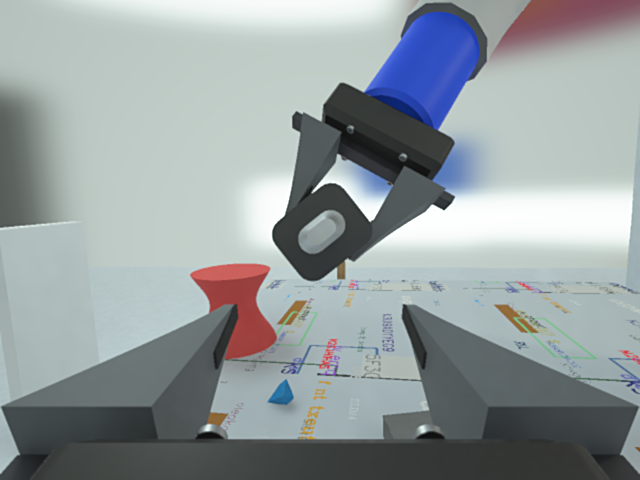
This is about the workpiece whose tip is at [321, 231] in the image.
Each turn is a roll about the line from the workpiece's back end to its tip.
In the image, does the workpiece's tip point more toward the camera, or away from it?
Toward
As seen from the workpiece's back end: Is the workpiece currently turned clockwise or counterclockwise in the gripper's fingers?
Counterclockwise
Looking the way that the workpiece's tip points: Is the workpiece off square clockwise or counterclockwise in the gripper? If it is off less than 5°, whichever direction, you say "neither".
Counterclockwise
